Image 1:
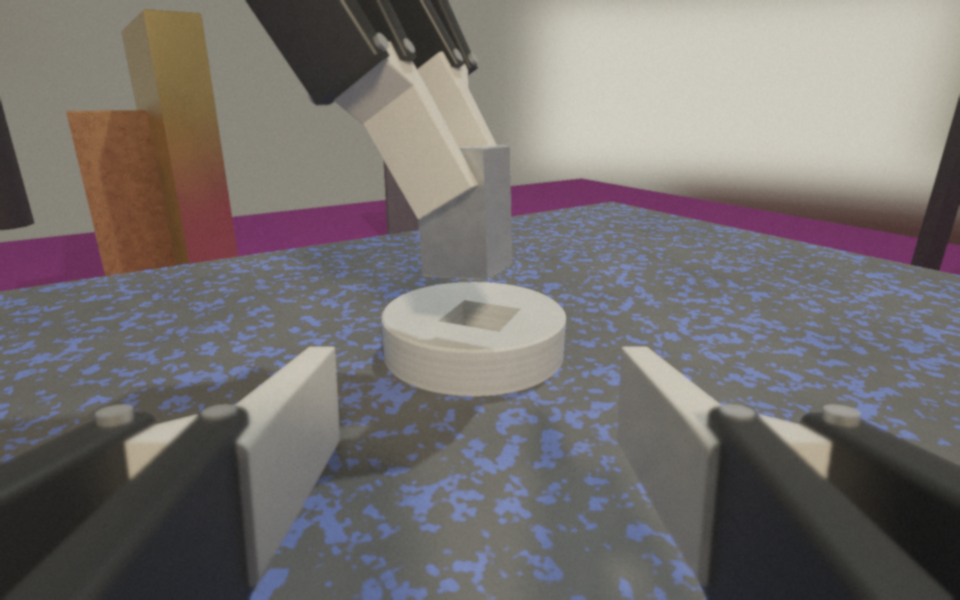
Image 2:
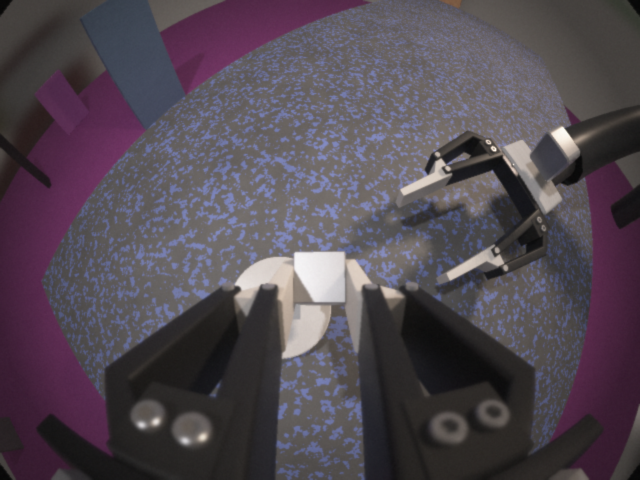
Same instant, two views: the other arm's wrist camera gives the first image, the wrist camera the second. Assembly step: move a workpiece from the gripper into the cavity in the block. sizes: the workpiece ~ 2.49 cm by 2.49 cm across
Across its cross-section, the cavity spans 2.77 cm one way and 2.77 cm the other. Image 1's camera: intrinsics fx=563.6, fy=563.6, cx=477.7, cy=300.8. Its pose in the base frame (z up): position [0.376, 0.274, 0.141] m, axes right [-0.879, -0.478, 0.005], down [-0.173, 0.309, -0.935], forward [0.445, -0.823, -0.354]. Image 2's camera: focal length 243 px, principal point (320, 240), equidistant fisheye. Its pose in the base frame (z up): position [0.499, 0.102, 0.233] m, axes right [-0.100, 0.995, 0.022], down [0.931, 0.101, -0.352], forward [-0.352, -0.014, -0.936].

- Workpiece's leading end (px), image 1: (468, 270)
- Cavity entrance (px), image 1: (480, 314)
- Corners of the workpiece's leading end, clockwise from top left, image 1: (424, 276), (453, 261), (510, 264), (486, 280)
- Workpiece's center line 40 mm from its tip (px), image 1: (463, 157)
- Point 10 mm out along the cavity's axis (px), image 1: (480, 293)
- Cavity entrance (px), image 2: (282, 301)
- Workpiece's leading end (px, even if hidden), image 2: (321, 286)
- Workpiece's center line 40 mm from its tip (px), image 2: (319, 277)
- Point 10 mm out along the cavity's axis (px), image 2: (280, 299)
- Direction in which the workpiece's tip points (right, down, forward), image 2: [0.03, 0.29, 0.96]
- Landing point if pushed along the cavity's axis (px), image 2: (320, 292)
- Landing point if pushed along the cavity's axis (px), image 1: (468, 343)
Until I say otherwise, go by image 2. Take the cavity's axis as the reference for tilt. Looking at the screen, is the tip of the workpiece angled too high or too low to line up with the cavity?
Too high
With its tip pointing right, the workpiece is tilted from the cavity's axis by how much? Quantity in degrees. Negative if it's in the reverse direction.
3
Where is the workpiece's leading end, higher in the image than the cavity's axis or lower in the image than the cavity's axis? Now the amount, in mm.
Higher, 7.1 mm
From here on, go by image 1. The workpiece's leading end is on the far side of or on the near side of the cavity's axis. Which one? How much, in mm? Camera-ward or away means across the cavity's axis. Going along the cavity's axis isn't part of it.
Near side, 29.3 mm
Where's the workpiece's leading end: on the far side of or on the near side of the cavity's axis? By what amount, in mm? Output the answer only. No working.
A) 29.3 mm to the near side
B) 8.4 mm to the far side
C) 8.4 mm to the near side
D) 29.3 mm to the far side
A
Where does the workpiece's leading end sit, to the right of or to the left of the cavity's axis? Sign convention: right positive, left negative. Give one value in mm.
-4.8
